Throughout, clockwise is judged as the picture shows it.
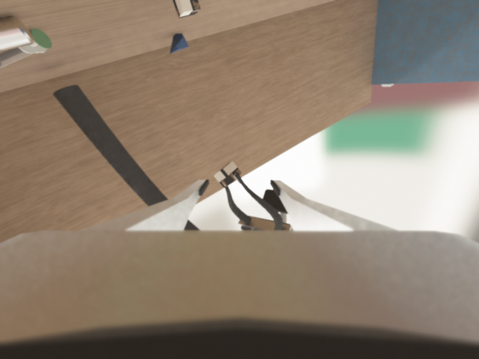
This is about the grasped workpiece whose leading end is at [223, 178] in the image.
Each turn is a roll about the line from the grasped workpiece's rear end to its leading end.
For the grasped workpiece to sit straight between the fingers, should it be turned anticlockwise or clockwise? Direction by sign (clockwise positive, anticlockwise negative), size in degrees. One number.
27.4
